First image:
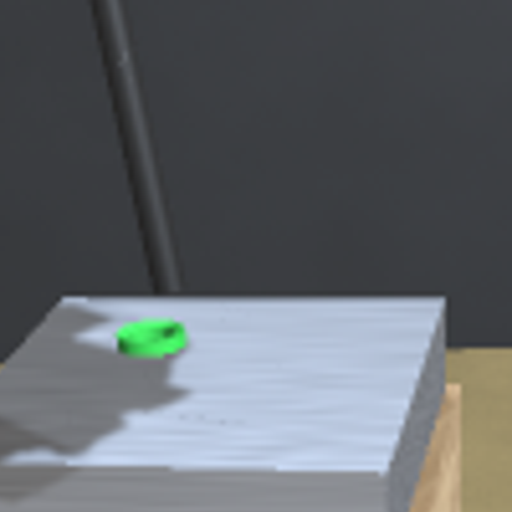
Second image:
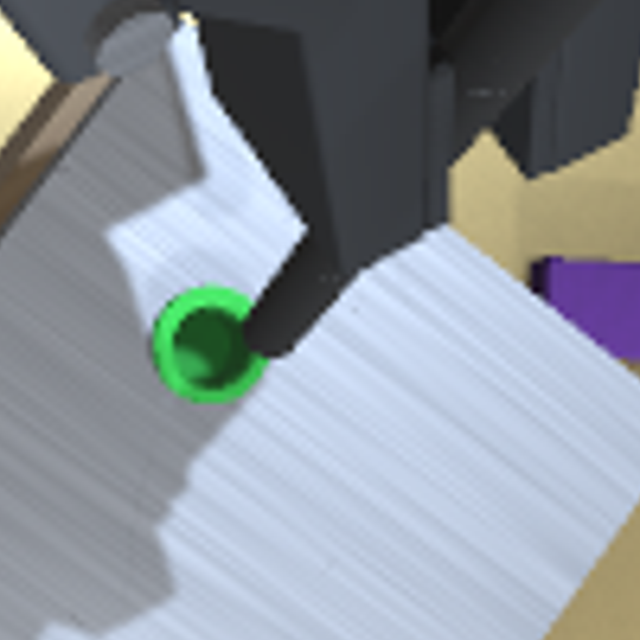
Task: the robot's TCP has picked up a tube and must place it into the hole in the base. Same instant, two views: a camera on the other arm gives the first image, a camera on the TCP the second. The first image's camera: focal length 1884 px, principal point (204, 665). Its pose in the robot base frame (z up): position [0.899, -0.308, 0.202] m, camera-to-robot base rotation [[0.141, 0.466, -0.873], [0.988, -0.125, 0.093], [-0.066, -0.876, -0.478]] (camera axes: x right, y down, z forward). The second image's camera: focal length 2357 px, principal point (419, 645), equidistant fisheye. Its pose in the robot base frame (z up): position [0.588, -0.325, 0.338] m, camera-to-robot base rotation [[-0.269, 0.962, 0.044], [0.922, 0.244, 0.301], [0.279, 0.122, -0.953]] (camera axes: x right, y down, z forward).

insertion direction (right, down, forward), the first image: [0.07, 0.88, 0.48]
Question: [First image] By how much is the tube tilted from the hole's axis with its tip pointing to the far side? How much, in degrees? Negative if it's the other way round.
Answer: -8
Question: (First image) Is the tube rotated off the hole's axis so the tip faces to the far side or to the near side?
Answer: near side
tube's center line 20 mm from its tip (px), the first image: (146, 178)
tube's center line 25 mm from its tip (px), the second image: (308, 282)
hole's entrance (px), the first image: (150, 331)
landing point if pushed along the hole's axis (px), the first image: (172, 323)
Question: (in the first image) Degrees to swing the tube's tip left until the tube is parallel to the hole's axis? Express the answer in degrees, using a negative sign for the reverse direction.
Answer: +8
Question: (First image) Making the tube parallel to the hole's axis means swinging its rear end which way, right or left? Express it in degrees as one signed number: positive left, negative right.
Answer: -8
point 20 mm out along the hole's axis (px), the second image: (252, 344)
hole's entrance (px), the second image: (212, 344)
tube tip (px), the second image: (270, 330)
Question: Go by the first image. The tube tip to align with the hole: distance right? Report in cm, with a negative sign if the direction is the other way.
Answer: -0.40
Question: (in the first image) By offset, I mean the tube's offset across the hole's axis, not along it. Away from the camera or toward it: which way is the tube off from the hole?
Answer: away
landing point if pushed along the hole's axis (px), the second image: (258, 331)
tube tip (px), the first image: (170, 290)
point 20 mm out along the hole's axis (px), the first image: (141, 220)
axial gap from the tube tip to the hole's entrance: 0.62 cm
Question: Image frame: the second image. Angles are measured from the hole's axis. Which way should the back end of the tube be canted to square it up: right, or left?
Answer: It should be canted right.
